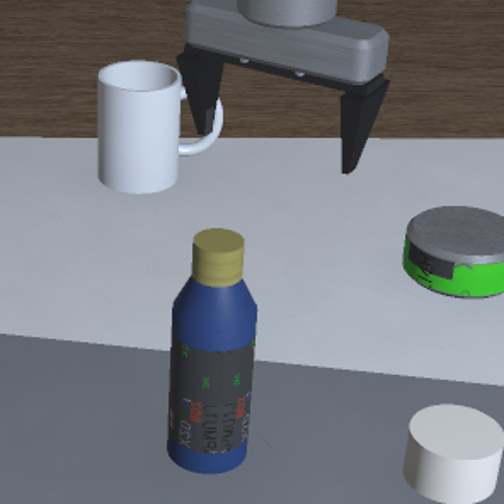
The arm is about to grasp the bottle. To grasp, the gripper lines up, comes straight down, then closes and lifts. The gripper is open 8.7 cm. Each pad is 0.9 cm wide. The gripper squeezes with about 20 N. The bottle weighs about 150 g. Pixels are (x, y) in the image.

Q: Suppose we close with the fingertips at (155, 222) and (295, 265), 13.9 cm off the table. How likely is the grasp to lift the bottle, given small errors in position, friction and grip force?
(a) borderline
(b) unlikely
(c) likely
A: a
